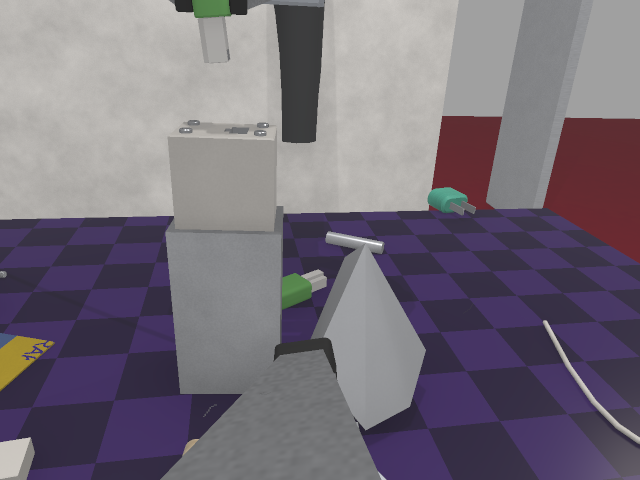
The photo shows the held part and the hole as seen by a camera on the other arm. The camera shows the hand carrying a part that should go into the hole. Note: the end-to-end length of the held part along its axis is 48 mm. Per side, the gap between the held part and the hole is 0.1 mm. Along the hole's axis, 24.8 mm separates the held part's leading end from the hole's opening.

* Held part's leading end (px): (220, 61)
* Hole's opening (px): (239, 130)
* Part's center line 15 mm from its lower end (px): (214, 17)
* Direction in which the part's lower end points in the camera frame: [0.06, 0.91, 0.41]
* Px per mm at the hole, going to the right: 2.6
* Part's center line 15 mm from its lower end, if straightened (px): (218, 17)
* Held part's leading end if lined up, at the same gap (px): (237, 62)
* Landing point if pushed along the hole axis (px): (222, 128)
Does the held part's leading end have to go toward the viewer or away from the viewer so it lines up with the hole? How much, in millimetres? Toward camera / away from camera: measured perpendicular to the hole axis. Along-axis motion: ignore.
Toward, 2.7 mm
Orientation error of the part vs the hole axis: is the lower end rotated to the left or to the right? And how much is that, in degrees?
Right, 6.0°
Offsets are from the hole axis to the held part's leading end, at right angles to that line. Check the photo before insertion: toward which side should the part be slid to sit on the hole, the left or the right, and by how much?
The right, 6.4 mm
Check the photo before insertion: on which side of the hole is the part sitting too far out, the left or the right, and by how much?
The left, 6.4 mm
